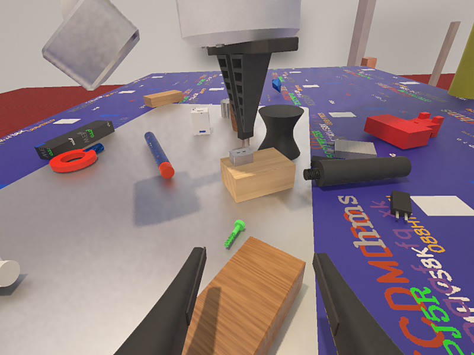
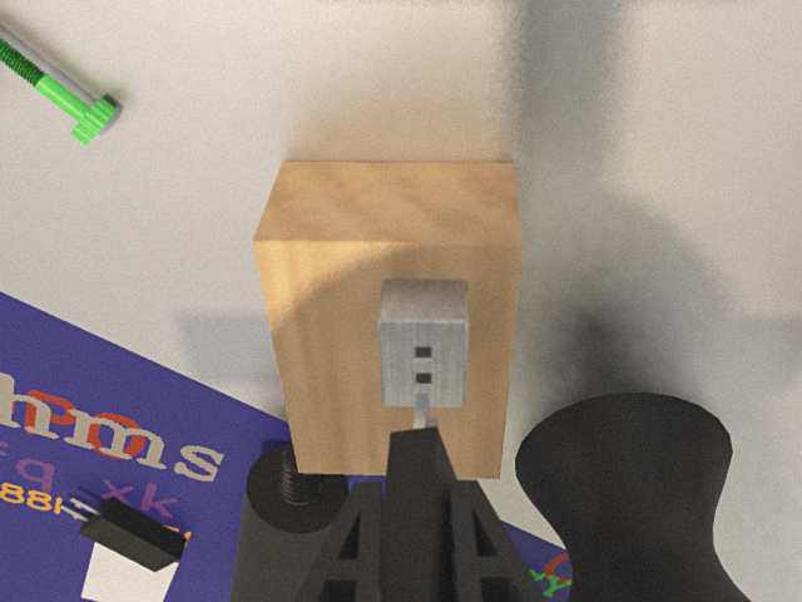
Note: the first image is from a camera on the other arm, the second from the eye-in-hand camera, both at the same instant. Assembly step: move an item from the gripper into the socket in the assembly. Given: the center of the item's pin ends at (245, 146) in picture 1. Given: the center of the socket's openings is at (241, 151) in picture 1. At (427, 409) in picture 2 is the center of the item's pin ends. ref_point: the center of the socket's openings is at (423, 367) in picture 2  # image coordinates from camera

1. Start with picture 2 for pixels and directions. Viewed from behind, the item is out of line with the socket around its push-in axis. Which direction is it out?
Counterclockwise
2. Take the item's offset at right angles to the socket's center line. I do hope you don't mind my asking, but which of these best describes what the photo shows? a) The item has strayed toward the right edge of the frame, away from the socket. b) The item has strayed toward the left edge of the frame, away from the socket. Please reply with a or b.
a
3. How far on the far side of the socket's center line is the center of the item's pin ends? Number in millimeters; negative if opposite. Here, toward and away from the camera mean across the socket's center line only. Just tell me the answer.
+4.5
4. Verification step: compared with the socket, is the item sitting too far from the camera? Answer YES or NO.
YES
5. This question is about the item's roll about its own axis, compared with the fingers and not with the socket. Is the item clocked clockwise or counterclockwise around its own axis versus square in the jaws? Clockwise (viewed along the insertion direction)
Counterclockwise
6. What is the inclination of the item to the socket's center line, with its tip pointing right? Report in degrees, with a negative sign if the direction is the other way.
+1
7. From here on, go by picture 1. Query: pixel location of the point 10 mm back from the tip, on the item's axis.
(245, 134)
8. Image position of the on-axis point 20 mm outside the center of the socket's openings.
(240, 128)
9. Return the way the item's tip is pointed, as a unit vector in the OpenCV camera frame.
[0.04, 0.84, 0.54]
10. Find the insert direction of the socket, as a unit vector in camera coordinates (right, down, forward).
[0.04, 0.85, 0.53]
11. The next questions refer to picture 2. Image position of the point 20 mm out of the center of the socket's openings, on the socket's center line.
(417, 489)
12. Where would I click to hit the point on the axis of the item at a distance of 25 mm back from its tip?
(418, 578)
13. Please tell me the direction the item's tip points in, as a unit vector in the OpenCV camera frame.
[0.07, -0.63, 0.77]
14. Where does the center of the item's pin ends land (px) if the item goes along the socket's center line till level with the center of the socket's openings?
(428, 389)
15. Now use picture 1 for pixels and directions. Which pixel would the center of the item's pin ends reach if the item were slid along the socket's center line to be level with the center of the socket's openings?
(245, 150)
